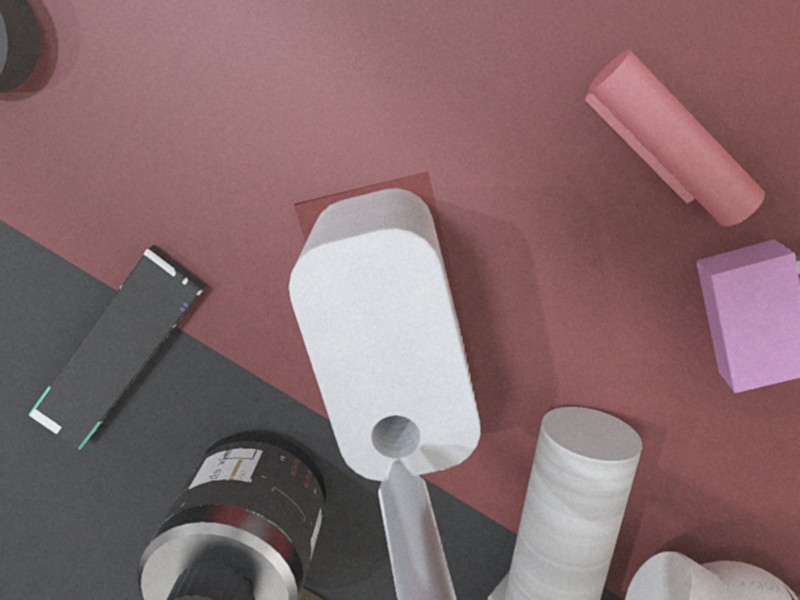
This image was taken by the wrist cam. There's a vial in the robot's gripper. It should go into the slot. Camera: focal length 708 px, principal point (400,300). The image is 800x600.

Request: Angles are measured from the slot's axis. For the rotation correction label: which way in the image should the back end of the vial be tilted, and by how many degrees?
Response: Left, 9°
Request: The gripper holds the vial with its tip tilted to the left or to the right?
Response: The tip is tilted to the left.
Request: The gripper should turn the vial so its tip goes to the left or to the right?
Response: So the tip goes to the right.
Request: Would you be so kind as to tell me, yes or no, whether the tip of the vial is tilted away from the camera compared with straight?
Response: No
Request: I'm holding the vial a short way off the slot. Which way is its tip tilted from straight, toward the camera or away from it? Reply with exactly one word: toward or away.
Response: toward
